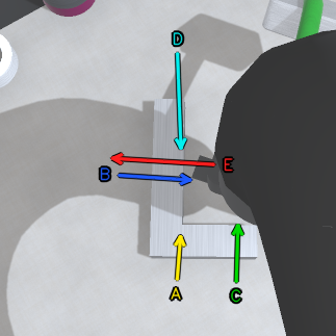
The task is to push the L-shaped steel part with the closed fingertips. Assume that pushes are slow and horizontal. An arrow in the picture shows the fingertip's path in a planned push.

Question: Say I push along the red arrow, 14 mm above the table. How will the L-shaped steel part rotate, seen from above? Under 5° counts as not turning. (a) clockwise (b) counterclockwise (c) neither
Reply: b

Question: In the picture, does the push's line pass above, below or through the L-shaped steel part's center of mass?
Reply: Above it

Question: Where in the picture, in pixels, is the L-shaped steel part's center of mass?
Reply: (184, 197)

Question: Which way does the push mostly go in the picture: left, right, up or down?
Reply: left
